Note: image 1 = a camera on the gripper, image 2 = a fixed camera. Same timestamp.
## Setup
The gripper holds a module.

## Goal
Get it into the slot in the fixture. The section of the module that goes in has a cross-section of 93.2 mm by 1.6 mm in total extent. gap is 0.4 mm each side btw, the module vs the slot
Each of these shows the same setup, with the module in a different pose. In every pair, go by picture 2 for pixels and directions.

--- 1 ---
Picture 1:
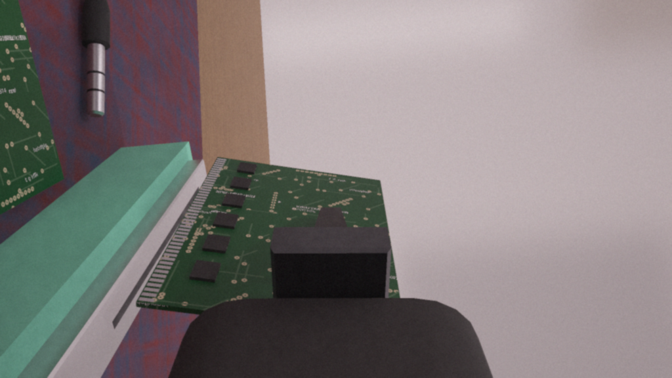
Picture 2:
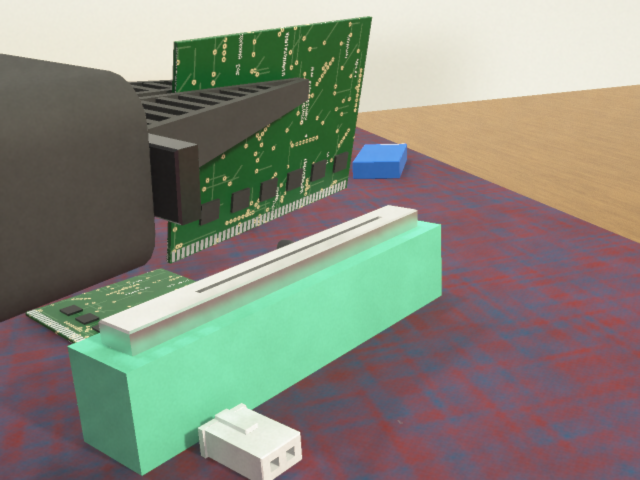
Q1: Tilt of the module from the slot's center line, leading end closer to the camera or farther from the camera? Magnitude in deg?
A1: Farther, 10.2°

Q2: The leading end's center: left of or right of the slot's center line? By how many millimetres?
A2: Left, 10.6 mm

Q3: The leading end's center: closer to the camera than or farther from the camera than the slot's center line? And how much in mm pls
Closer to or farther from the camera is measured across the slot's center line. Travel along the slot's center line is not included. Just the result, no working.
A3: Farther, 5.0 mm

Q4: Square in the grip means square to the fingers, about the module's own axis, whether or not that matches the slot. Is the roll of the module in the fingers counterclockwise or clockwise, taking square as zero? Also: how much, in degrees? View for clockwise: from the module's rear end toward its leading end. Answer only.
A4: Clockwise, 0.1°
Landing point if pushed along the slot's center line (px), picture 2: (270, 247)

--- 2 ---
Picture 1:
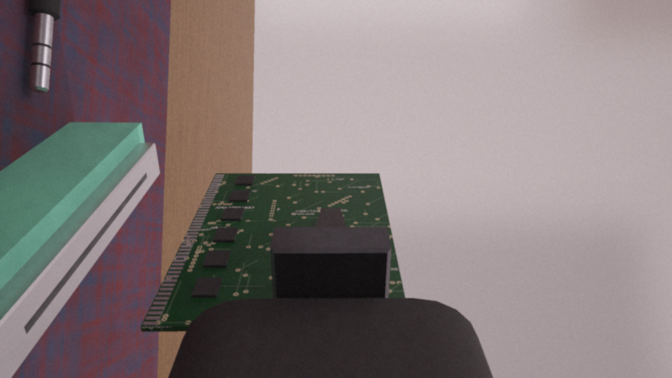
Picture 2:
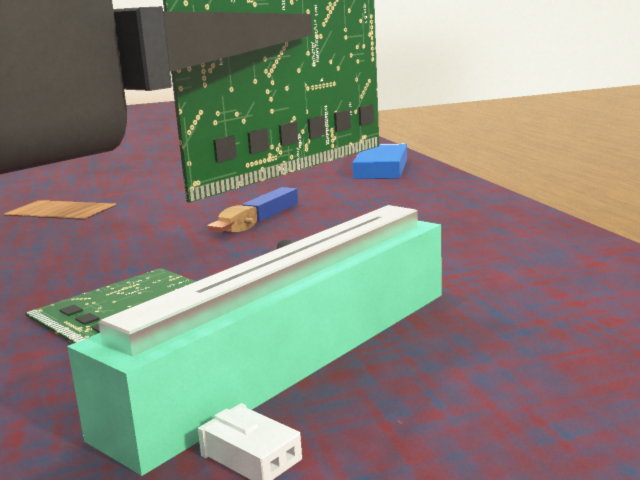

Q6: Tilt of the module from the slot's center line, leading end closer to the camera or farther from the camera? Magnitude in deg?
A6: 0.0°

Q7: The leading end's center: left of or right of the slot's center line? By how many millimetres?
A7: 0.0 mm

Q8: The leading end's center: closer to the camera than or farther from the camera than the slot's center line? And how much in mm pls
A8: 0.0 mm

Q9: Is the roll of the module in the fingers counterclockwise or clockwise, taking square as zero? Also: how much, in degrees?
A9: 0.0°
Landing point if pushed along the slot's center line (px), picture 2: (301, 249)

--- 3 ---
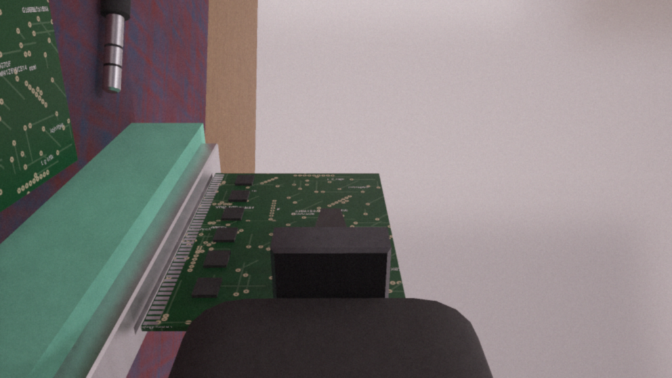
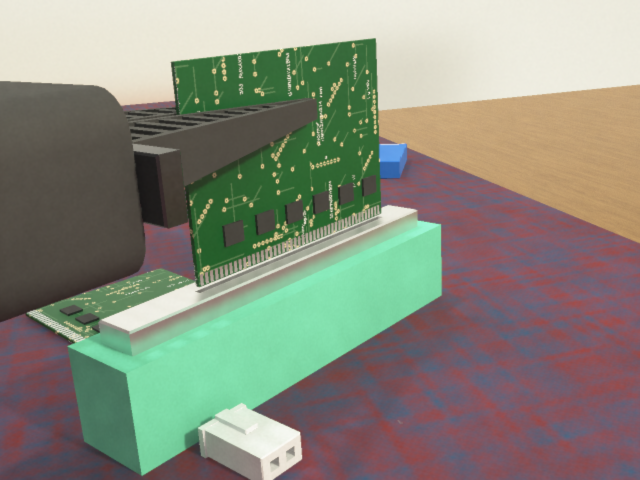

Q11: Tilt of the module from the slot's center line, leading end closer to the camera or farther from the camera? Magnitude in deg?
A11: 0.0°

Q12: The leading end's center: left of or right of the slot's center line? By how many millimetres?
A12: Left, 0.1 mm

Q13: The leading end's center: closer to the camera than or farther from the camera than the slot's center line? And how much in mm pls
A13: Farther, 0.3 mm

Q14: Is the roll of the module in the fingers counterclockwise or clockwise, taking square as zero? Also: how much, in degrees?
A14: 0.0°
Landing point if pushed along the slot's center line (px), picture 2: (300, 249)
